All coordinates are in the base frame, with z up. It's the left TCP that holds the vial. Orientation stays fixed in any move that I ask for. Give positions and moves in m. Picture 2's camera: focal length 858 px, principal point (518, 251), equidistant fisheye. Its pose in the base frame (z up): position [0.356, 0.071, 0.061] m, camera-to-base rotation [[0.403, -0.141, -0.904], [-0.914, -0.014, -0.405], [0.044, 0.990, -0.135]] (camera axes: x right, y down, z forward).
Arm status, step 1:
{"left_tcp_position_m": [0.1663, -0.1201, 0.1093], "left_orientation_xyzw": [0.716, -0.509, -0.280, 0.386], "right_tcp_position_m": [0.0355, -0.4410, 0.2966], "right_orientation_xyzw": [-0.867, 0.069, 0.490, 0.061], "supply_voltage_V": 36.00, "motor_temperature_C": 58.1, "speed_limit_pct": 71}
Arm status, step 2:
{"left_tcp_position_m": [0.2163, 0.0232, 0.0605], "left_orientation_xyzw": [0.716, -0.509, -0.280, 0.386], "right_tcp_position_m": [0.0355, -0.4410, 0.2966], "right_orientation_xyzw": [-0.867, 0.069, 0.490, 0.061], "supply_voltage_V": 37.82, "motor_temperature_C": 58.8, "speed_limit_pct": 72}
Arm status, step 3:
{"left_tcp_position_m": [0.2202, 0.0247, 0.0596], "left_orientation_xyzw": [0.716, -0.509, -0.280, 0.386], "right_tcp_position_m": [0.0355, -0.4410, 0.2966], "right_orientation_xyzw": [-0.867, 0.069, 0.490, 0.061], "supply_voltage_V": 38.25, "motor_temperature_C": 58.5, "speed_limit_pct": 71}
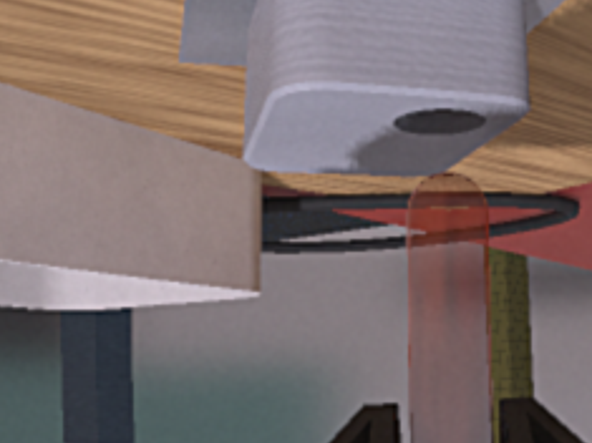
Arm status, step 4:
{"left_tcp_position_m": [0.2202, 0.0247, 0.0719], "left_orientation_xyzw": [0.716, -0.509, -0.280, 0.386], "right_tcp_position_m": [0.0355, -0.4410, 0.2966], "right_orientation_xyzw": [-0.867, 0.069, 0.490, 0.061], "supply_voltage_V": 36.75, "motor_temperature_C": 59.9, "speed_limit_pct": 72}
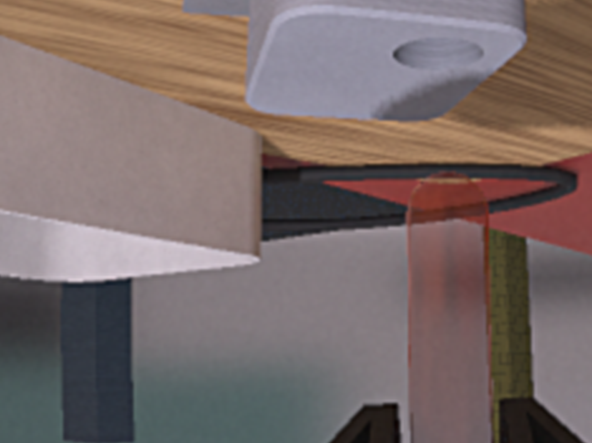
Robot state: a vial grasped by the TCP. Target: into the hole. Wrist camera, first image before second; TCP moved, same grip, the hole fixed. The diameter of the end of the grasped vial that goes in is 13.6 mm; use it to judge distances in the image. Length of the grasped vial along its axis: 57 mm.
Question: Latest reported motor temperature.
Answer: 59.9 C
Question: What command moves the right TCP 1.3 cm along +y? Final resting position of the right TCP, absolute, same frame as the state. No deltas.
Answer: [0.0355, -0.4280, 0.2966]
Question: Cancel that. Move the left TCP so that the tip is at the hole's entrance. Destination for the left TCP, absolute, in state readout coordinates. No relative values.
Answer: [0.2215, 0.0263, 0.0509]
